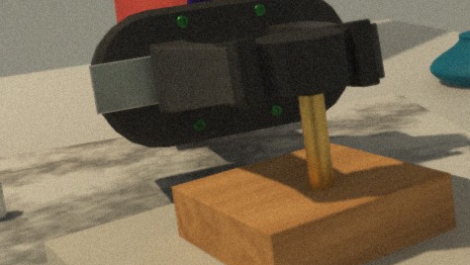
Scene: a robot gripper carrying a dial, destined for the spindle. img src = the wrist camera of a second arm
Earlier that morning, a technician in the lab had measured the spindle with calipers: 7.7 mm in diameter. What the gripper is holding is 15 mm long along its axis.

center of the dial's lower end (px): [304, 86]
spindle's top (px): [310, 93]
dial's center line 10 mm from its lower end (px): [300, 53]
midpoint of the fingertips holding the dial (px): [309, 62]
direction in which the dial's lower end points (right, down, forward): [0.13, 0.98, 0.13]
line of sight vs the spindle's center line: 79°
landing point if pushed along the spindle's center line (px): [305, 94]
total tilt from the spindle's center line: 0°
